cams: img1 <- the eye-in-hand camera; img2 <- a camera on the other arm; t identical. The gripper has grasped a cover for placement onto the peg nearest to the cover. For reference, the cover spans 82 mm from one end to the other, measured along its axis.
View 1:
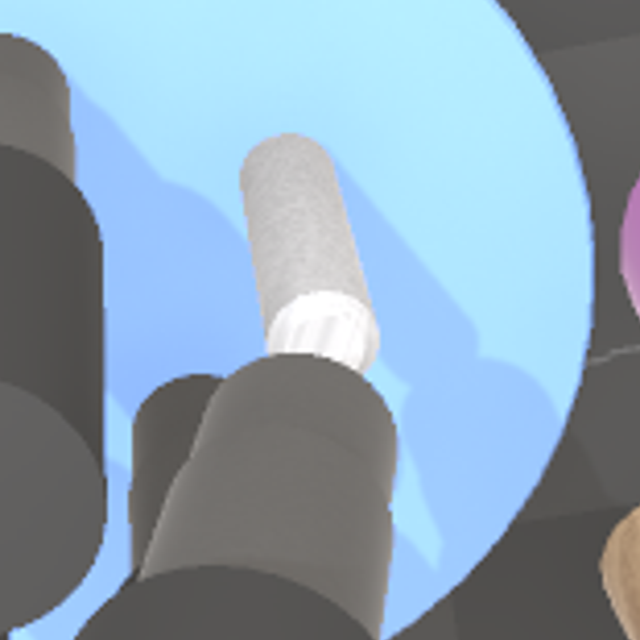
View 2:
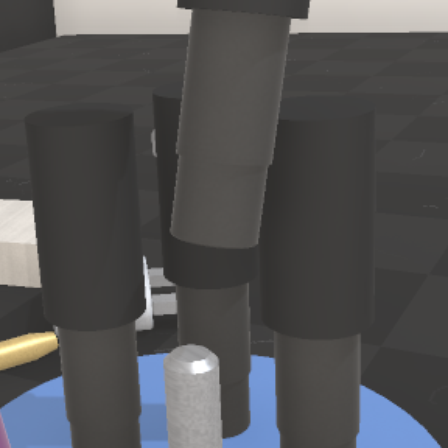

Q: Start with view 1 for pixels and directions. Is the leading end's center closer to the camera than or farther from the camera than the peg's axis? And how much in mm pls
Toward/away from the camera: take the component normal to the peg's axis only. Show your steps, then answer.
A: View 1: leading end at [299, 441], peg at [324, 350]
View 2: leading end at [213, 238], peg at [190, 353]
Let g be the gap along the axis, d the offset away from view 1's camera, and s the offset to the right in view 1
s ≈ -3.6 mm
In view 1 it looks 6.6 mm out along the axis: 0.47 g + 0.88 d + 0.02 s = 6.6
In view 2 it looks 20.1 mm out along the axis: 0.89 g + 0.2 d - 0.41 s = 20.1
Solving: g = 21.8 mm, d = -4.1 mm
Answer: 4.1 mm closer

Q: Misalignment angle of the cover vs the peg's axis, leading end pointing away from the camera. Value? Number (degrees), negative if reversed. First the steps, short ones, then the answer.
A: Leading end at [299, 441]
20 mm back along its center line: [268, 565]
If it were straight, that would be at [324, 581]
The difference has a component of 22.5 px closer to the camera
At about 11.91 px/mm, that's 22.5 / 11.91 = 1.9 mm
Its tail end leans asin(1.9 / 20) = 5° that way, so its leading end points farther from the camera
Answer: 5

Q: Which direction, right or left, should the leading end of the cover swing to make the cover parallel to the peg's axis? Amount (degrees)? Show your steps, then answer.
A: Leading end at [299, 441]
20 mm back along its center line: [268, 565]
If it were straight, that would be at [324, 581]
The difference has a component of 51.4 px left
At about 14.21 px/mm, that's 51.4 / 14.21 = 3.6 mm
Its tail end leans asin(3.6 / 20) = 10° that way, so its leading end points right
Answer: 10° left
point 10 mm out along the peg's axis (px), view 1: [336, 404]
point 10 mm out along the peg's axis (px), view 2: [187, 303]
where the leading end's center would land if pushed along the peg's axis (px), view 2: [218, 348]
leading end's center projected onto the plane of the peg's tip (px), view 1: [277, 318]
